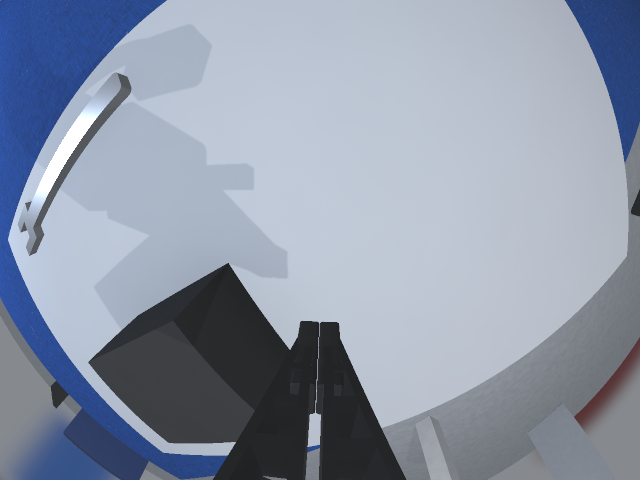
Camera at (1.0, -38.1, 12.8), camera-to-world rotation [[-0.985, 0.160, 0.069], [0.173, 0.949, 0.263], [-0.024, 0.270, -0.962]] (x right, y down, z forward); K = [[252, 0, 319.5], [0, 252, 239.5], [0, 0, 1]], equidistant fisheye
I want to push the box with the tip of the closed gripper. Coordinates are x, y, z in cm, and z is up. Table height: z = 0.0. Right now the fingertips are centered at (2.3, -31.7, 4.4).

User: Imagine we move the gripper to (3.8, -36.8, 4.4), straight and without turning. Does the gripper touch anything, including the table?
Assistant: No

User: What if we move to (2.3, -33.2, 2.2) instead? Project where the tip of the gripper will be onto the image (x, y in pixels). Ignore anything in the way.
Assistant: (315, 284)

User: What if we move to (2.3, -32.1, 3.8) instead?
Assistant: (317, 320)

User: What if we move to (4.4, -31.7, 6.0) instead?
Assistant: (263, 367)

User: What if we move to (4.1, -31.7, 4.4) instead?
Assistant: (277, 341)

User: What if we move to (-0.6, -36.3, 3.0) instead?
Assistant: (371, 209)

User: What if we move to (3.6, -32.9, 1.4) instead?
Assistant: (292, 284)
